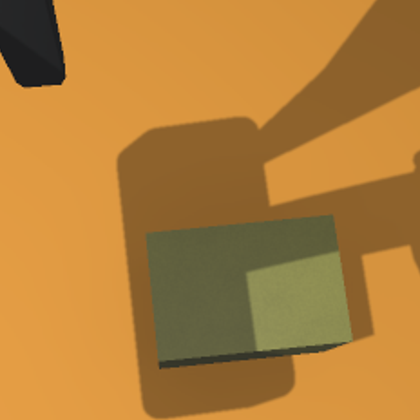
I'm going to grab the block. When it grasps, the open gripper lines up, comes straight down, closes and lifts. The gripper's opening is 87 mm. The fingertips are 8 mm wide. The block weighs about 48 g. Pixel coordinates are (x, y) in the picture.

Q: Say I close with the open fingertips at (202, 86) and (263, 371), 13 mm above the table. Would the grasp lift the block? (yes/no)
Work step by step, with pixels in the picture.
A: Way in: clear.
The fingers overlap it by 18 mm from their tips.
Width at the pads: 33 mm
Once gripped, the pads press on it head-on.
Weight: about 48 g
Center of mass: (240, 296), 2 mm horizontally from the middle of where it's gripped
The pads can hold that.
Answer: yes
